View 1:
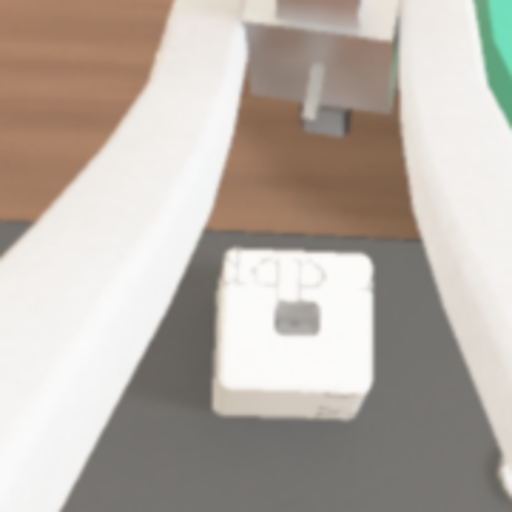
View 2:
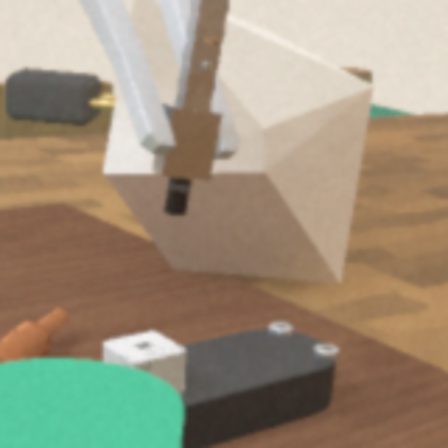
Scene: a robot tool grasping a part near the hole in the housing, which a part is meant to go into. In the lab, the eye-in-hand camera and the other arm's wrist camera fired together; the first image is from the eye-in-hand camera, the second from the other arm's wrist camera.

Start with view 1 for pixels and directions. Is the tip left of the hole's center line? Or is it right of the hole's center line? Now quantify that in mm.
left, 2.7 mm
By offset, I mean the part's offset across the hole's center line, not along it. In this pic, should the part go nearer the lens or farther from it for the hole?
Nearer
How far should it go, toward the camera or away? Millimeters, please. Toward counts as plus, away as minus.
+6.4 mm
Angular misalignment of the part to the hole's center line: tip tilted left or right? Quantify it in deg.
right, 8 deg
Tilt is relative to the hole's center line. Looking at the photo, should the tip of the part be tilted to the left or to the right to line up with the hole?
To the left.
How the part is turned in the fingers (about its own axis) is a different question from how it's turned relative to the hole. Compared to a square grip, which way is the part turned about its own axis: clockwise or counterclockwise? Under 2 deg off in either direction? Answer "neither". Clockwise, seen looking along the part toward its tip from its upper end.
clockwise
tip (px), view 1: (326, 118)
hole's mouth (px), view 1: (297, 318)
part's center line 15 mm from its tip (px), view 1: (322, 32)
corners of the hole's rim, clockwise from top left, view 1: (273, 298), (321, 300), (321, 338), (272, 336)
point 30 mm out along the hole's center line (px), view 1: (337, 200)
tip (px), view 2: (174, 214)
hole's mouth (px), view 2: (144, 345)
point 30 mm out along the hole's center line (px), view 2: (150, 200)
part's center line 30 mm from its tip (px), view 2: (203, 45)
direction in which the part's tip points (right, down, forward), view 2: [-0.19, 0.90, 0.39]
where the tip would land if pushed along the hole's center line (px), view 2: (167, 356)
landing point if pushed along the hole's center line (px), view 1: (290, 241)
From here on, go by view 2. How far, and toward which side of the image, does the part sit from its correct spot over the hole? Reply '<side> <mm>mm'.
right 4.7mm
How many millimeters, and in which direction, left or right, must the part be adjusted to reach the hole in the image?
4.7 mm, left
